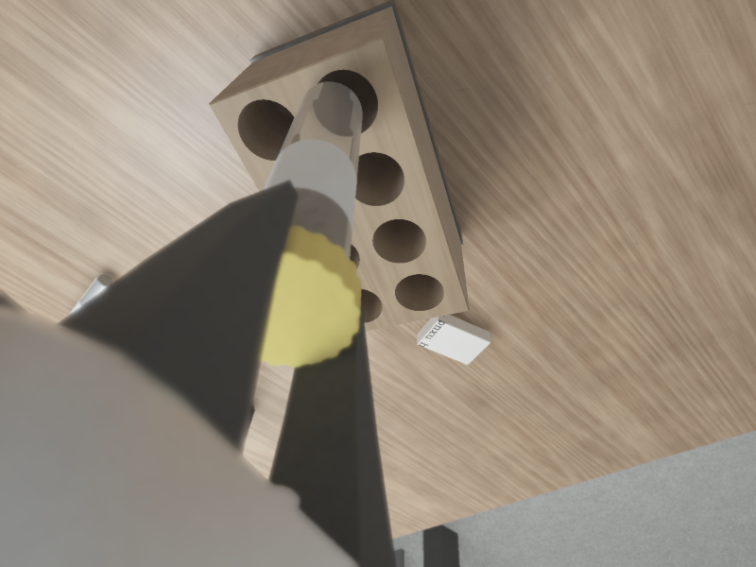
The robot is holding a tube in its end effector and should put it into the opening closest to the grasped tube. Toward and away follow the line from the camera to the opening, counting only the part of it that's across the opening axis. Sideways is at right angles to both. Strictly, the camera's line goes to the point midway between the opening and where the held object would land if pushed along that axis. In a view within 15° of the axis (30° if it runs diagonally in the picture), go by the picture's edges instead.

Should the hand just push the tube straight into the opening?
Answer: Not yet. Tilt the tube's rear end 3 deg left and 2 deg away from the camera, pivoting on its tip. Shift the tube 4.2 mm right and 5.1 mm toward the camera. Then guide it straight in.

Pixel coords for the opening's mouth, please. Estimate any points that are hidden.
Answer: [345, 104]

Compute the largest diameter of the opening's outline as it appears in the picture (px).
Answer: 68

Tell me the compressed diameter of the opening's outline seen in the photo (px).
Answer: 64

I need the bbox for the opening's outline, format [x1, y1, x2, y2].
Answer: [312, 69, 378, 136]

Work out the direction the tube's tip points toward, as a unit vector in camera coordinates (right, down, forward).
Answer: [0.01, -0.63, 0.78]

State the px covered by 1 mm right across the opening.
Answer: 2.2

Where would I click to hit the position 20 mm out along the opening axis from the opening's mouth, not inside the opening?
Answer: [339, 120]

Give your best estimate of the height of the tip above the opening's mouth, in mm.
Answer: 3.7

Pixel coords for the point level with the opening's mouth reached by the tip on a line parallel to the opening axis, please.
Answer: [332, 110]
